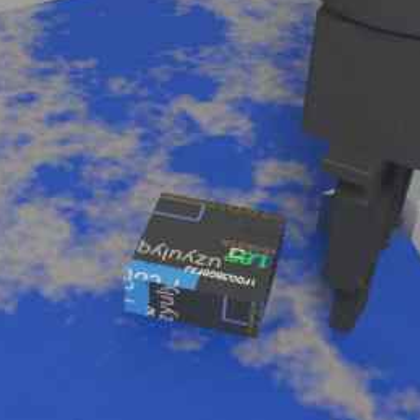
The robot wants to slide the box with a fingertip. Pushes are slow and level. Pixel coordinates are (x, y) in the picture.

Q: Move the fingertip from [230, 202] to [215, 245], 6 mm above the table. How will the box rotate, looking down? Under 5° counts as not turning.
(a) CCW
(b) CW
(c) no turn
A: c

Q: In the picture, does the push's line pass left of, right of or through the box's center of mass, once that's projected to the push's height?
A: Through it

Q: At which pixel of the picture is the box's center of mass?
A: [206, 262]

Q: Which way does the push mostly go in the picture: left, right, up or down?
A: down
